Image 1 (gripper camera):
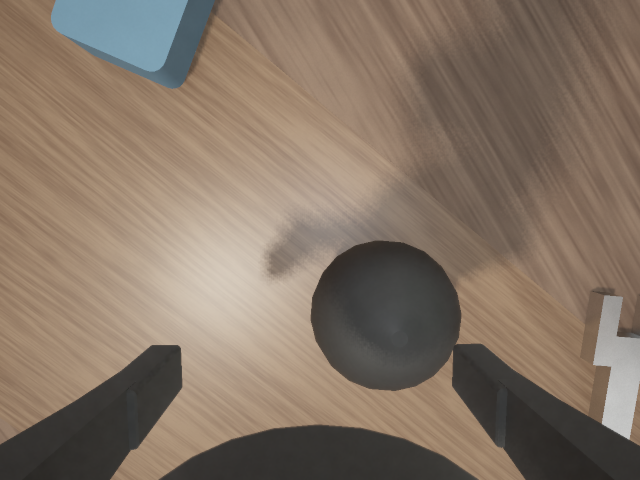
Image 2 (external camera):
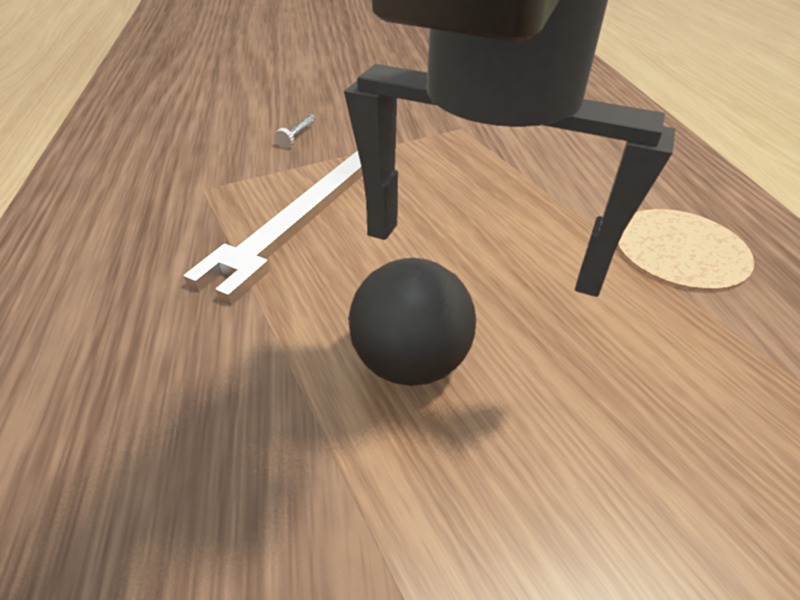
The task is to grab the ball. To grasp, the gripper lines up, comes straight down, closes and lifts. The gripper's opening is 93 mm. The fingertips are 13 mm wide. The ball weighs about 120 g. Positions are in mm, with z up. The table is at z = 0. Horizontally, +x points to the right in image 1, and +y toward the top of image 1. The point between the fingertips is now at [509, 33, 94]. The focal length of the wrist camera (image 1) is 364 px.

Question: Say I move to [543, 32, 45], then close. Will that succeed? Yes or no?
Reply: Yes

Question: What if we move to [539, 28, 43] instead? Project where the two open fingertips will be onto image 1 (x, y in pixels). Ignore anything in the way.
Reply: [284, 331] and [475, 330]

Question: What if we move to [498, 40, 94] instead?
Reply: [148, 346] and [420, 345]
